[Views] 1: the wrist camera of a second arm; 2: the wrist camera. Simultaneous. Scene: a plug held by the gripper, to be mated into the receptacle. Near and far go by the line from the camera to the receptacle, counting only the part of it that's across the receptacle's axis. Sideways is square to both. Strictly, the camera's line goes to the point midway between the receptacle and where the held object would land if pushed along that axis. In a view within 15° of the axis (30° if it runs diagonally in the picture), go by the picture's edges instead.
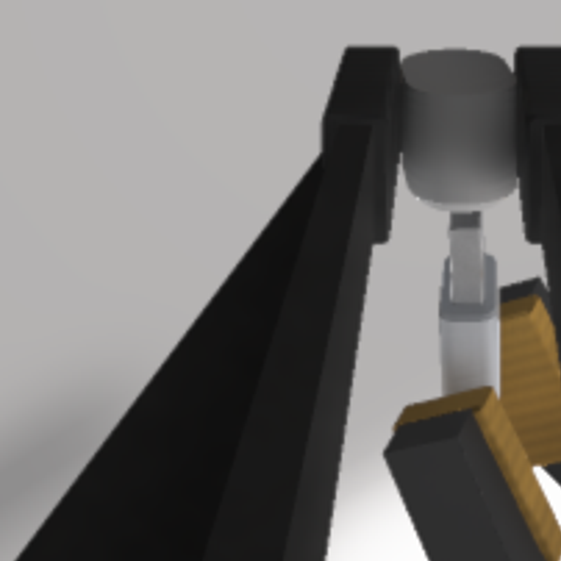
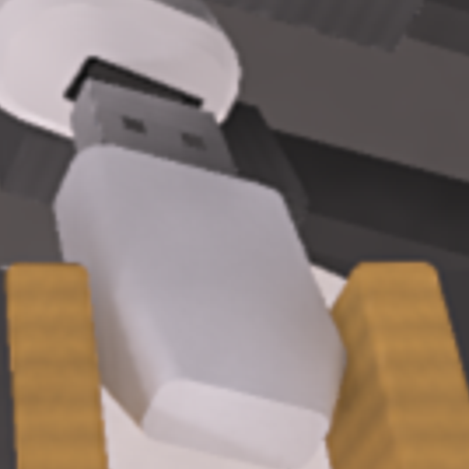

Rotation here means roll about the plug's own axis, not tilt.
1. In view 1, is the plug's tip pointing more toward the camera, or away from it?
toward
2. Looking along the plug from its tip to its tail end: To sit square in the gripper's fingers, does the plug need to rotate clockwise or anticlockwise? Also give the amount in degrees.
clockwise, 17 degrees
